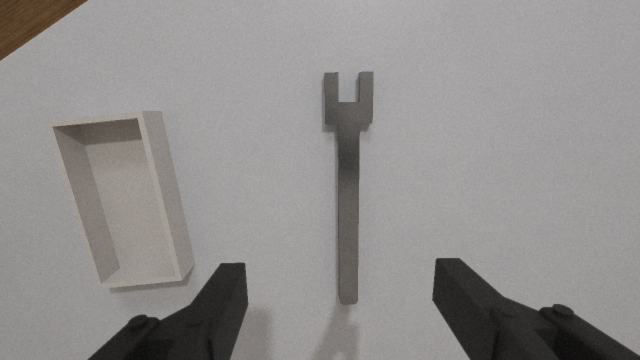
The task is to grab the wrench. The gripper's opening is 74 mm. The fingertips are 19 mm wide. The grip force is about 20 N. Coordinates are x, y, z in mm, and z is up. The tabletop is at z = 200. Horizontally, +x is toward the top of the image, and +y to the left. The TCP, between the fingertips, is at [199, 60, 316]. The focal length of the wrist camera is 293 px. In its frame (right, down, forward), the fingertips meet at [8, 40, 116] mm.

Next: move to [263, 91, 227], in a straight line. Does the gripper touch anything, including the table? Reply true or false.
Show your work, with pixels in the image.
Path of the gripper's tip: [341, 282] to [279, 113]
Height above the table: 116 mm to 27 mm
Nothing is in the way.
Answer: false

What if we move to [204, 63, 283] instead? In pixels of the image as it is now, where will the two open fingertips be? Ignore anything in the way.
[253, 236] and [401, 233]

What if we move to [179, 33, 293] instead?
[314, 293] and [464, 289]

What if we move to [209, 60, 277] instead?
[262, 221] and [405, 219]

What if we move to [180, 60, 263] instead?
[267, 260] and [394, 257]
